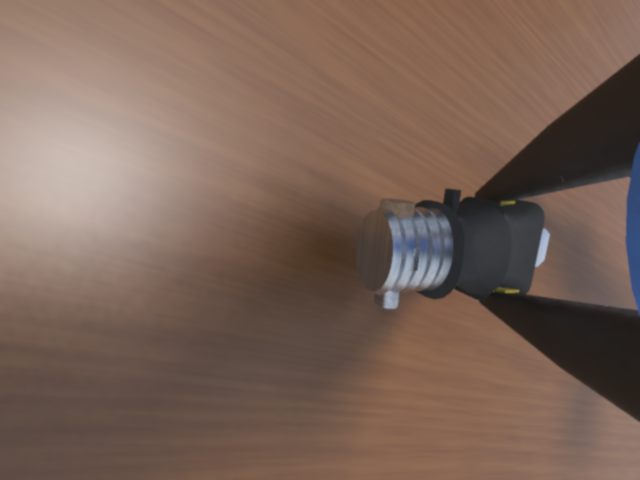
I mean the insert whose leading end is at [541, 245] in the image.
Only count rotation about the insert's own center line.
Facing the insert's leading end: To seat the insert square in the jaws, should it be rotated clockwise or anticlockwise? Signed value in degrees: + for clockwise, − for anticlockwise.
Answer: 16
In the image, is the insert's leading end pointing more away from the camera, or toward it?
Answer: Away
